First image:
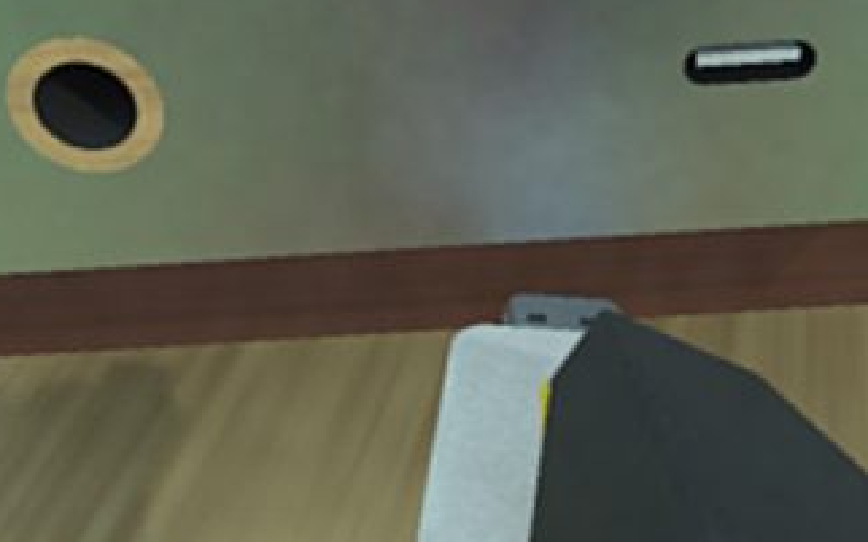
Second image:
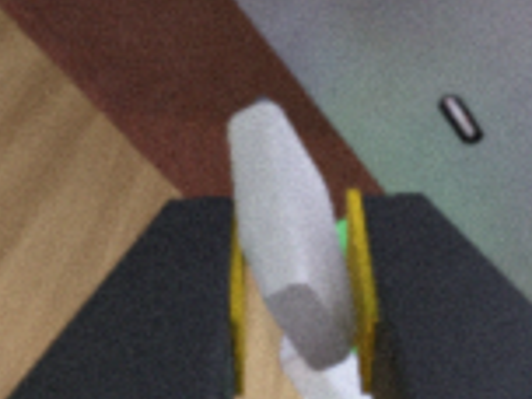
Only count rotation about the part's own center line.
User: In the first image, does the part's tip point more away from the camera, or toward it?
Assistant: Away
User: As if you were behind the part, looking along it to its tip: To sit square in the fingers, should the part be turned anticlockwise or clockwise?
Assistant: Clockwise
